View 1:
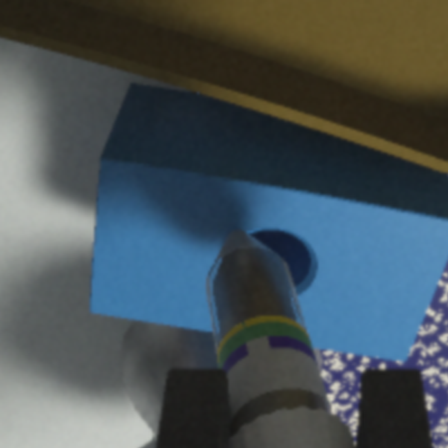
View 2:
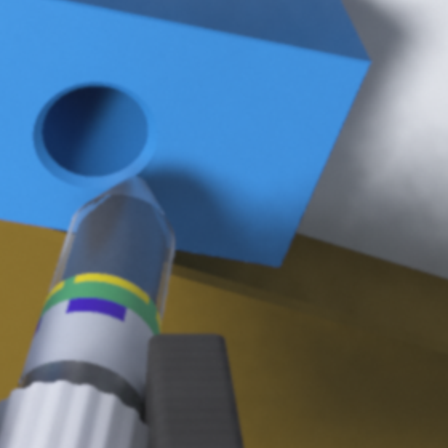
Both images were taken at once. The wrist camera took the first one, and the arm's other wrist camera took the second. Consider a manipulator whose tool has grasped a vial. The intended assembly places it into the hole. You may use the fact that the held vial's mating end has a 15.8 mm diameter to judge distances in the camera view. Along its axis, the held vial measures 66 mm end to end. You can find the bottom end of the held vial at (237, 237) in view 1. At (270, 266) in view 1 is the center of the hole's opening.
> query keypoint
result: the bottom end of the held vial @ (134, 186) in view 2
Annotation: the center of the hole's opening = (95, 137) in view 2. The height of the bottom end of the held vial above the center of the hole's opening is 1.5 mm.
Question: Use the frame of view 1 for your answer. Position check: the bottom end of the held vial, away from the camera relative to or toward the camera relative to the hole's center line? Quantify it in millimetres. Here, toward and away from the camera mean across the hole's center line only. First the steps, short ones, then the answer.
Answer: View 1: tip at (237, 237), hole at (270, 266)
View 2: tip at (134, 186), hole at (95, 137)
Let g be the gap along the axis, d the offset away from view 1's camera, and s the offset to the right in view 1
s ≈ -7.0 mm
In view 1 it looks -5.3 mm out along the axis: 0.61 g + 0.8 d + 0.03 s = -5.3
In view 2 it looks 8.0 mm out along the axis: 0.53 g - 0.84 d - 0.12 s = 8.0
Solving: g = 1.6 mm, d = -7.5 mm
=> Toward, 7.5 mm
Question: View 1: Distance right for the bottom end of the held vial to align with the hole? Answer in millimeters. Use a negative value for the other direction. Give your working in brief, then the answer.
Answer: Tip at (237, 237), hole at (270, 266)
Gap along the axis ≈ 1.5 mm
Pushed straight in, it lands at (238, 233)
Its miss has a component of 34.8 px left
Scale that way ≈ 4.97 px/mm
Offset = 34.8 / 4.97 = 7.0 mm
=> 7.0
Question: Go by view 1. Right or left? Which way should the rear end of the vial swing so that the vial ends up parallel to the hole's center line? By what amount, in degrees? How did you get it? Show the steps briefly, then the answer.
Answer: Tip at (237, 237)
50 mm back along its center line: (282, 429)
If it were straight, that would be at (220, 430)
The difference has a component of 62.3 px right
At about 6.62 px/mm, that's 62.3 / 6.62 = 9.4 mm
Its rear end leans asin(9.4 / 50) = 11° that way, so its tip points left
=> Left, 11°
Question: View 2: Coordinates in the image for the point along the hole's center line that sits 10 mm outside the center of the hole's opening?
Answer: (96, 173)
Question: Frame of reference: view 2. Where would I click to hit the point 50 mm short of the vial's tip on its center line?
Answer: (78, 414)
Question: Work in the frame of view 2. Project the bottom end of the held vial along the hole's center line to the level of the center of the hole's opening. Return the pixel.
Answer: (134, 181)
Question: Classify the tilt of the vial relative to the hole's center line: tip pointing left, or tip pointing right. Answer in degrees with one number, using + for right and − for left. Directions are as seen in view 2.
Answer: 11
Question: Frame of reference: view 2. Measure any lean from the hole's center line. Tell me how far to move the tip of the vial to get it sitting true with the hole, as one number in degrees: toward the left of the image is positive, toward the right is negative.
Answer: 11°
